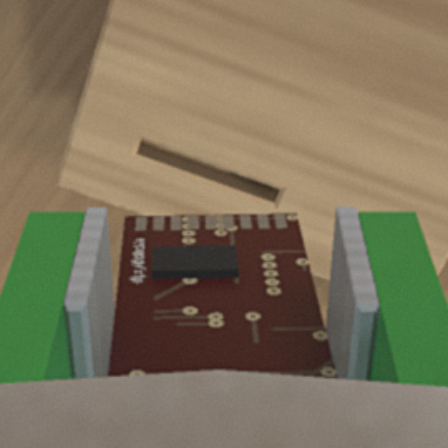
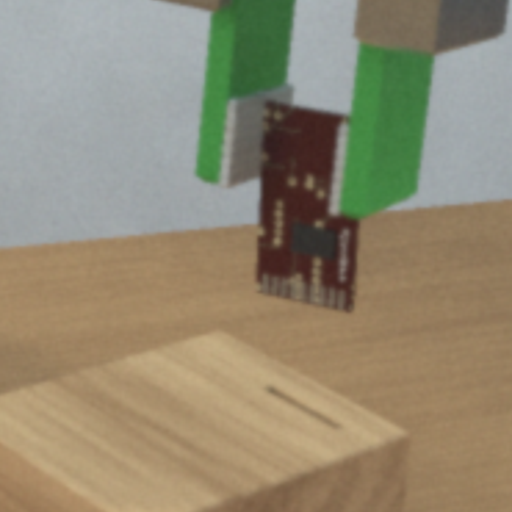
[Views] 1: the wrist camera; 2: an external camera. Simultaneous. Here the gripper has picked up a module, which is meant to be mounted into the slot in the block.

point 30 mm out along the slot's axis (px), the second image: [316, 263]
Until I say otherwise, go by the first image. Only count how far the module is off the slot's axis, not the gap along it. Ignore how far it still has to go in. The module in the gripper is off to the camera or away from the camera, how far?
To the camera, 2.5 mm.
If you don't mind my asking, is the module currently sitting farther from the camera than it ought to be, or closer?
closer
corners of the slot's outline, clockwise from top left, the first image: [140, 140], [280, 190], [274, 204], [135, 155]
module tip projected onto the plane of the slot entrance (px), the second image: [295, 409]
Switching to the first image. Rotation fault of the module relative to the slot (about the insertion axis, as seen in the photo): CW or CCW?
CCW
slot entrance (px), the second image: [305, 406]
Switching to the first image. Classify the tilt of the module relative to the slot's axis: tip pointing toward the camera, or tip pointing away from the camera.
toward
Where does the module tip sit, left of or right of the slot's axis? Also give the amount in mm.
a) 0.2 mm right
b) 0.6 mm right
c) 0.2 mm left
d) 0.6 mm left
b
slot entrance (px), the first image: [208, 173]
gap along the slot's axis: 22.8 mm
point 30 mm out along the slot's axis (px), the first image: [202, 265]
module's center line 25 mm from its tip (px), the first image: [218, 334]
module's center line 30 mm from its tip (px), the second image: [312, 147]
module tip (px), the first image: [210, 220]
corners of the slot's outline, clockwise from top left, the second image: [265, 388], [274, 385], [345, 424], [337, 428]
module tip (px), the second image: [304, 301]
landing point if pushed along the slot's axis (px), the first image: [214, 156]
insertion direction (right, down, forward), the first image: [0.05, -0.50, 0.86]
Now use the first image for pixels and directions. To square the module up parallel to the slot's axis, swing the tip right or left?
right
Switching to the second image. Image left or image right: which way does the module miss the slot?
Image left
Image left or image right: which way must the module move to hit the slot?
Image right
